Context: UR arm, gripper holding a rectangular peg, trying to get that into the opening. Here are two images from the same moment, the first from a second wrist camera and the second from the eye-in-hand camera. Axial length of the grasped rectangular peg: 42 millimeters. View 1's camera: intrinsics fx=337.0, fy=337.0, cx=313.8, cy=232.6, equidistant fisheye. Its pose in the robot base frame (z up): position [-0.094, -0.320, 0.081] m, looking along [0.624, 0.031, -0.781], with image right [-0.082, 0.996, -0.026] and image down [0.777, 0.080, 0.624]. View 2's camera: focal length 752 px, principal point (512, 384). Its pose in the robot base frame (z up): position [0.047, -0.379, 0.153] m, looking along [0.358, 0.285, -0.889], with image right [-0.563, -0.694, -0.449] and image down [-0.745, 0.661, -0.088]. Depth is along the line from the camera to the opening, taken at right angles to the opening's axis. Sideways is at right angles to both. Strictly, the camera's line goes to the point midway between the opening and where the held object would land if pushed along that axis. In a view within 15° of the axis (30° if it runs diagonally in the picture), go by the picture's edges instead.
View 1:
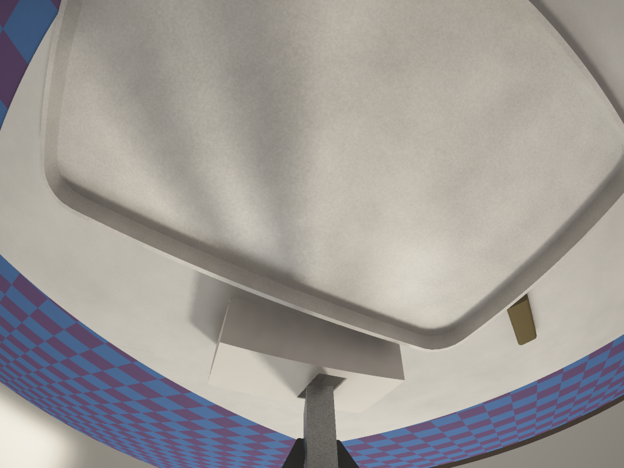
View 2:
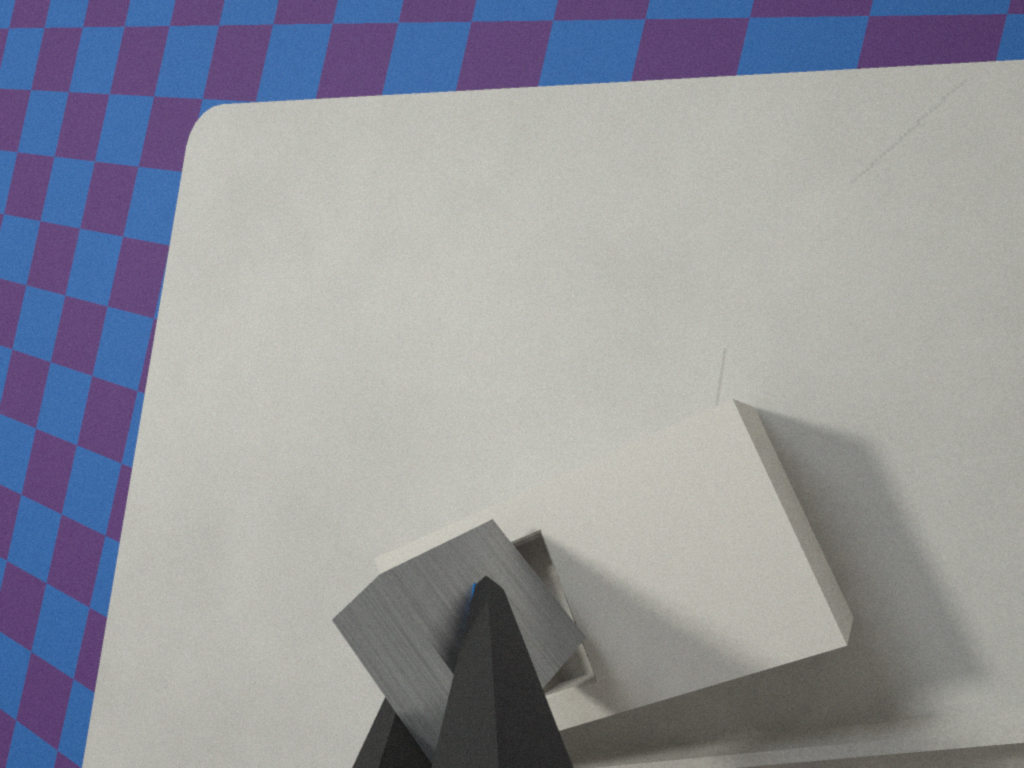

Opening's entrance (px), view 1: (320, 388)
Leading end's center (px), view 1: (317, 401)
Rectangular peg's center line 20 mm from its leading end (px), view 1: (318, 435)
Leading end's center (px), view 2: (517, 594)
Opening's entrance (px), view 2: (538, 614)
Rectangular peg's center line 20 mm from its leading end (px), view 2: (475, 627)
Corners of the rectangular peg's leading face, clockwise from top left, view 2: (453, 555), (492, 519), (586, 637), (542, 672)
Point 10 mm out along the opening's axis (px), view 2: (517, 624)
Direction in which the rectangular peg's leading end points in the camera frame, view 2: [0.39, -0.04, 0.92]
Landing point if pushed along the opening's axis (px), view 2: (527, 591)
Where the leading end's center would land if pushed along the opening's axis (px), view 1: (317, 392)
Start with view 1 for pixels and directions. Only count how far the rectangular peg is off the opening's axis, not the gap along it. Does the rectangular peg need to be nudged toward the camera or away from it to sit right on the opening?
Toward it
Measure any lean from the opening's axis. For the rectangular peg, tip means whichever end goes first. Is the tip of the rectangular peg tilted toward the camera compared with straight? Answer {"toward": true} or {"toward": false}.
{"toward": false}
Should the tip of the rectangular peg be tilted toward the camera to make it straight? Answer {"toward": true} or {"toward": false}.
{"toward": true}
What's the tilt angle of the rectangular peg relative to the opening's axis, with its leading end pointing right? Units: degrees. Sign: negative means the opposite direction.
-2
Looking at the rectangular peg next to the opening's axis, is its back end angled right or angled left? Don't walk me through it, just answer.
Right
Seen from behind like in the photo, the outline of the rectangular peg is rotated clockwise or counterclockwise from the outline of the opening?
counterclockwise
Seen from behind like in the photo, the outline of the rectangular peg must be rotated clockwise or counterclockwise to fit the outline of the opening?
clockwise
